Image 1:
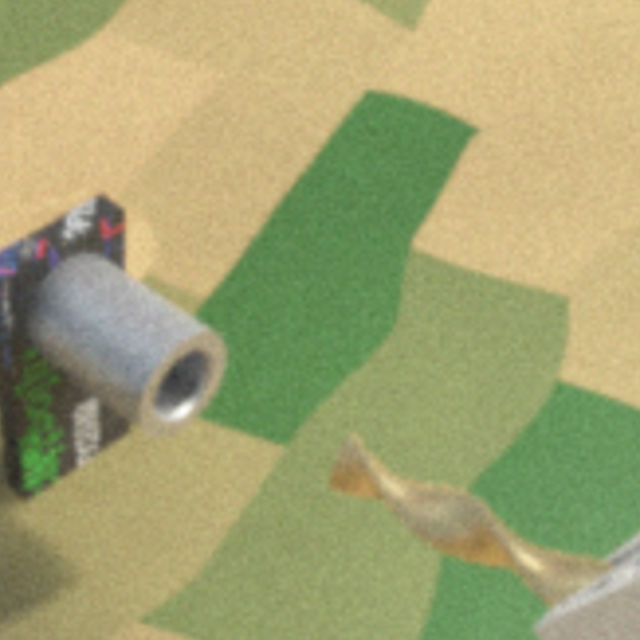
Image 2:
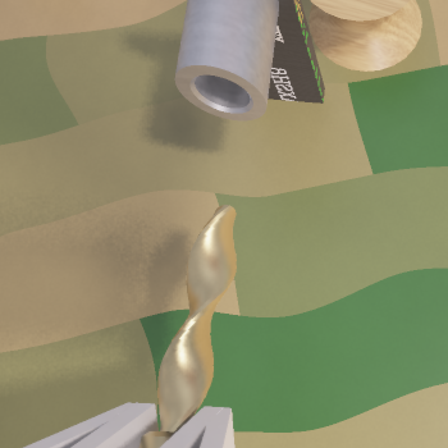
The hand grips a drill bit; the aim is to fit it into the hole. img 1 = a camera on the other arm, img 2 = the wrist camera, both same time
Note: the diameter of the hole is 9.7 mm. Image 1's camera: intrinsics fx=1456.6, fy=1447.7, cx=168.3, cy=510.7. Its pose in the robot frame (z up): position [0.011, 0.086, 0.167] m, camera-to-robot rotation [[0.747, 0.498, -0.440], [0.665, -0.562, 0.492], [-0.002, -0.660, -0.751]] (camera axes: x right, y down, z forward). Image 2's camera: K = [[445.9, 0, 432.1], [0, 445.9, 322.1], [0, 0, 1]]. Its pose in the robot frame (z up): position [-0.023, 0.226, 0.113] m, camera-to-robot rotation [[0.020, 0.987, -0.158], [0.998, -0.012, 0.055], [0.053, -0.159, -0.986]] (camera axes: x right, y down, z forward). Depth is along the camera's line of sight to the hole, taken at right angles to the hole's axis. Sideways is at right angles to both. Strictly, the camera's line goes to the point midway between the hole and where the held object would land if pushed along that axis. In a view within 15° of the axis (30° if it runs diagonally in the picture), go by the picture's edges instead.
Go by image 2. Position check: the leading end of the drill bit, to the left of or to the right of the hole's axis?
Right
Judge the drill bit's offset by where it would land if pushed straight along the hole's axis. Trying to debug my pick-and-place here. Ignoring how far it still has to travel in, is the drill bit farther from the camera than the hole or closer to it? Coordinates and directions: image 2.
Closer
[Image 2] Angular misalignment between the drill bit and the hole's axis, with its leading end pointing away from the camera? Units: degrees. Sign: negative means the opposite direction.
9
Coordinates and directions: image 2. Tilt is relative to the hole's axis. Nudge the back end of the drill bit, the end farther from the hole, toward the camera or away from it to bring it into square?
Away from it
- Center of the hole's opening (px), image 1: [183, 385]
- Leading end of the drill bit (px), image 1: [342, 462]
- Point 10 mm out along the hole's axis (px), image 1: [238, 423]
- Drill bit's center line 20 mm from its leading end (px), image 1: [470, 529]
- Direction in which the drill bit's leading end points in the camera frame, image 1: [-0.68, -0.42, 0.60]
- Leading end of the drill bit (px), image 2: [224, 214]
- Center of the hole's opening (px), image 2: [222, 95]
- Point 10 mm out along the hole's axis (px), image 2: [215, 143]
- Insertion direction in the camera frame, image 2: [0.05, -0.99, 0.16]
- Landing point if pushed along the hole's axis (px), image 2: [241, 94]
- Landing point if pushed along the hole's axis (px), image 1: [204, 367]
